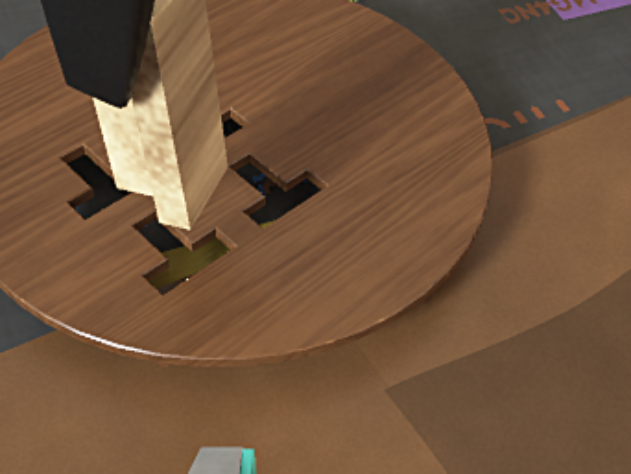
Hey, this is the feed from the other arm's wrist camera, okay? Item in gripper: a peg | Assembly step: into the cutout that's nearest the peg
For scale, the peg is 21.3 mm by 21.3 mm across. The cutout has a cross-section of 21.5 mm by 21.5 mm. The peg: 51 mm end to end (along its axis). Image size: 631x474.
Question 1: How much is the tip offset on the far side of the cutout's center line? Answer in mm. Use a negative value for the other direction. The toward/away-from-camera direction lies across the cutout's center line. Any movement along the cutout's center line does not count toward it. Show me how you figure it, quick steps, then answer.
Tip at [166, 189], cutout at [171, 242]
Gap along the axis ≈ 14.0 mm
Pushed straight in, it lands at [172, 230]
Its miss has a component of 12.2 px to the far side
Scale that way ≈ 3.18 px/mm
Offset = 12.2 / 3.18 = 3.8 mm
=> 3.8
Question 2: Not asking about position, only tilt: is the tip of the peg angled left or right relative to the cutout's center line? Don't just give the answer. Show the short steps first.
Tip at [166, 189]
30 mm back along its center line: [143, 78]
If it were straight, that would be at [151, 84]
The difference has a component of 7.7 px left
At about 5.09 px/mm, that's 7.7 / 5.09 = 1.5 mm
Its tail end leans asin(1.5 / 30) = 3° that way, so its tip points right
=> right
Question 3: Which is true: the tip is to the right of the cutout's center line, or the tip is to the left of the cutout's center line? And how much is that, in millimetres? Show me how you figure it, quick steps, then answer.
Tip at [166, 189], cutout at [171, 242]
Gap along the axis ≈ 14.0 mm
Pushed straight in, it lands at [172, 230]
Its miss has a component of 2.7 px right
Scale that way ≈ 4.26 px/mm
Offset = 2.7 / 4.26 = 0.6 mm
=> 0.6 mm right
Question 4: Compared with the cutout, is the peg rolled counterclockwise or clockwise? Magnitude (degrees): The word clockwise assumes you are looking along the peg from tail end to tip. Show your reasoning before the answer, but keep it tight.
Across its tip, its midline runs from [126, 180] to [207, 198]
Matched to the cutout, that would run from [140, 168] to [194, 211]
So it's rolled about 28° counterclockwise
=> 28 deg counterclockwise
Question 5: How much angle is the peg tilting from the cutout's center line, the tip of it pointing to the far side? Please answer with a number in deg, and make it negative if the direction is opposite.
-5
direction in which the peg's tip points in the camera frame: [0.01, 0.64, 0.76]
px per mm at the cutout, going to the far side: 3.2
